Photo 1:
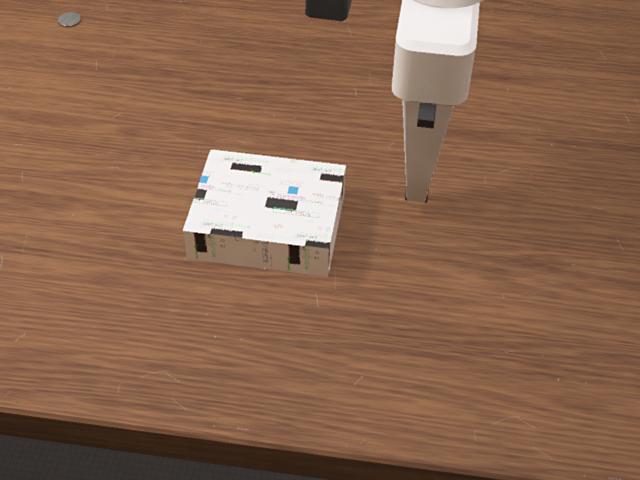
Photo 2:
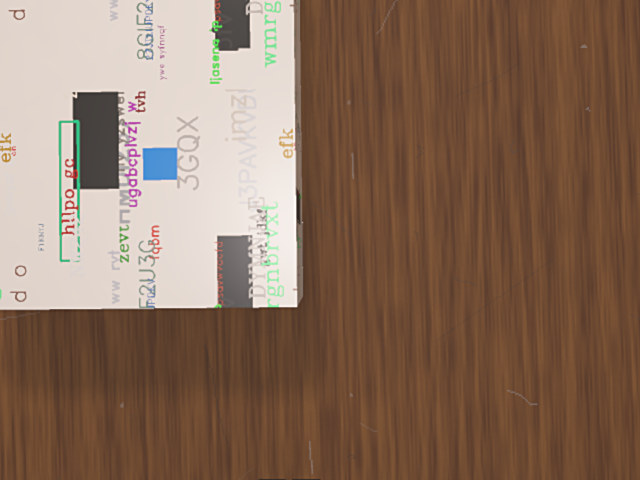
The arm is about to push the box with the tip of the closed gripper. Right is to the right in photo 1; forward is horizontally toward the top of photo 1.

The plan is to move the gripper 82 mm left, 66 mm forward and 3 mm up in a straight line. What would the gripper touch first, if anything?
Nothing
